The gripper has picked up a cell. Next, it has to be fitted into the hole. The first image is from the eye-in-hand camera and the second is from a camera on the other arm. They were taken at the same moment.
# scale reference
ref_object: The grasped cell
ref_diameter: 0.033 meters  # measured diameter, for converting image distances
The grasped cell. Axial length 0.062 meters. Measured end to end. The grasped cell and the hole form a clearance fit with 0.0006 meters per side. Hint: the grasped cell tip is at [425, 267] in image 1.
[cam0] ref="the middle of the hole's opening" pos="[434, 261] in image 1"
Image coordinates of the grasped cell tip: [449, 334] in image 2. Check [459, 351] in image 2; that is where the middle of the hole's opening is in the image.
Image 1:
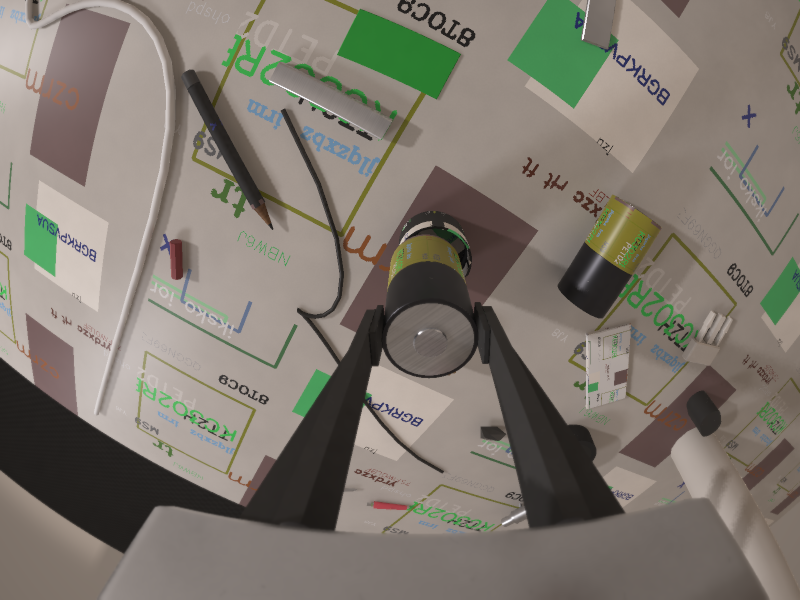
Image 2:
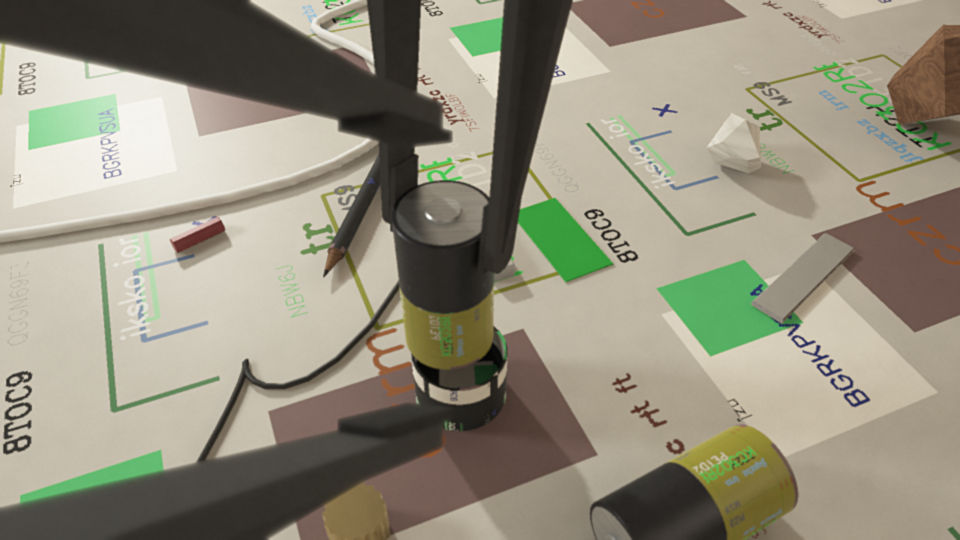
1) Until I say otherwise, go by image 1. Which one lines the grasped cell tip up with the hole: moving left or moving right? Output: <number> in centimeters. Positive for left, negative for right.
-0.5
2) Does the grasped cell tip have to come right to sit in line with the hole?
yes
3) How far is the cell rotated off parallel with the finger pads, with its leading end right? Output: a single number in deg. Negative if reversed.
-1
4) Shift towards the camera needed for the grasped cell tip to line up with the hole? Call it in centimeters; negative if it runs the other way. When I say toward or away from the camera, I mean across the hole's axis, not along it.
-0.1
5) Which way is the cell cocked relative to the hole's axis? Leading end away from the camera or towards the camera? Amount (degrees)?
0°
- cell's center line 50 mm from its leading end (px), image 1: [429, 324]
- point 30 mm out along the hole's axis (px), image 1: [437, 290]
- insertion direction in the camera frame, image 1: [0.03, -0.48, 0.88]
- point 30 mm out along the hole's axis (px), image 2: [457, 297]
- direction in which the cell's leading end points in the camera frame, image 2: [0.00, 0.69, 0.72]
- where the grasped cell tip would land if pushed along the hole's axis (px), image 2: [450, 345]
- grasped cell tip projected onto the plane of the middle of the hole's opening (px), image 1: [425, 261]
